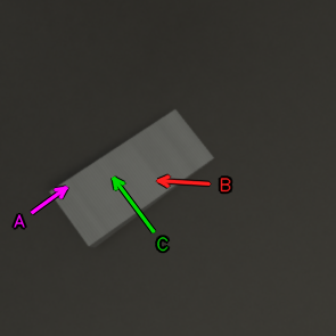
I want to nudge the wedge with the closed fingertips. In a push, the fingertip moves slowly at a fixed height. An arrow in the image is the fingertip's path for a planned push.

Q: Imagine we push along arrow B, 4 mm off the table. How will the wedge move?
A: It slides, and turns counterclockwise by about 15° (seen from above).
